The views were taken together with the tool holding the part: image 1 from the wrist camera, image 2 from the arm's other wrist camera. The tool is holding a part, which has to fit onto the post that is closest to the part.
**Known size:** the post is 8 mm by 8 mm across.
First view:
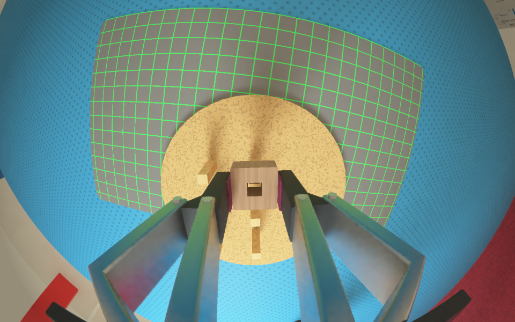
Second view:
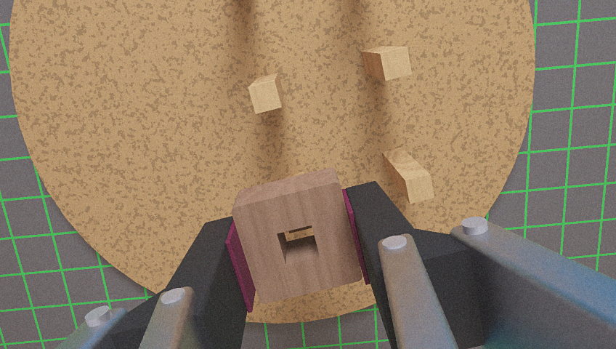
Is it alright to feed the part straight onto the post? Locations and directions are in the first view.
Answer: Yes. It's lined up and straight, so slide it straight on.
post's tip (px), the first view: [254, 178]
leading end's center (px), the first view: [254, 180]
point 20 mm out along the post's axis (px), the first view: [254, 190]
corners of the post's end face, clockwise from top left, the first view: [248, 173], [259, 173], [259, 183], [248, 183]
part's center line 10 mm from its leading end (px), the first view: [254, 186]
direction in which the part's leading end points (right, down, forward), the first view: [-0.03, -0.28, 0.96]
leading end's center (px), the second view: [298, 223]
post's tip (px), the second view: [298, 219]
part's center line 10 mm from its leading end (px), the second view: [298, 236]
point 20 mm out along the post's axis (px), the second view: [299, 245]
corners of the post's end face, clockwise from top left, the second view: [282, 210], [307, 204], [313, 227], [289, 233]
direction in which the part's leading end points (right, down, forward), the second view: [-0.03, -0.28, 0.96]
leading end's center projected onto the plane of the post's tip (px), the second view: [297, 219]
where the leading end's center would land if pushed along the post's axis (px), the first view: [254, 178]
